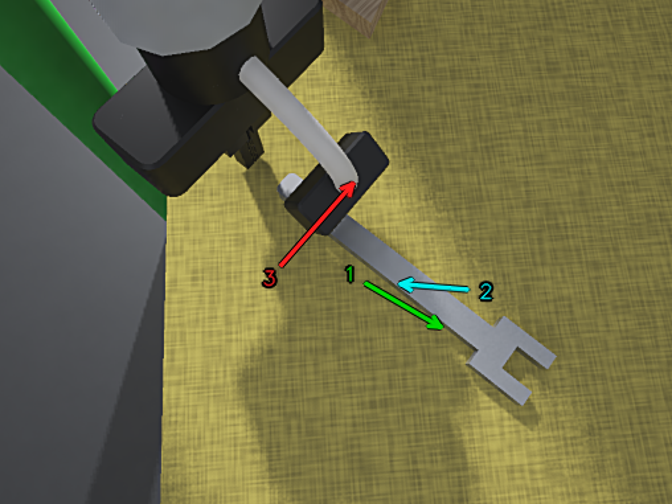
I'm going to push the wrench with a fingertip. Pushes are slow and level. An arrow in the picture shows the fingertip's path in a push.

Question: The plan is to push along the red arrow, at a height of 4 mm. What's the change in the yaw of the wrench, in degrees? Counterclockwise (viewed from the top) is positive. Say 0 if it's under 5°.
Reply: -21
